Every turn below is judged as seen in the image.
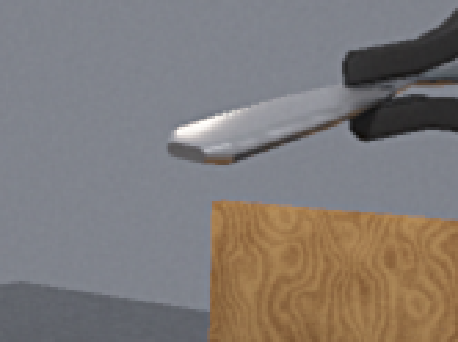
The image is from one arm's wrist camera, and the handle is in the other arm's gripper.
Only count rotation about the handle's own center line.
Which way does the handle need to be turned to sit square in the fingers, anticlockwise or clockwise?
anticlockwise
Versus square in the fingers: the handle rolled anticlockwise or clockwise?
clockwise
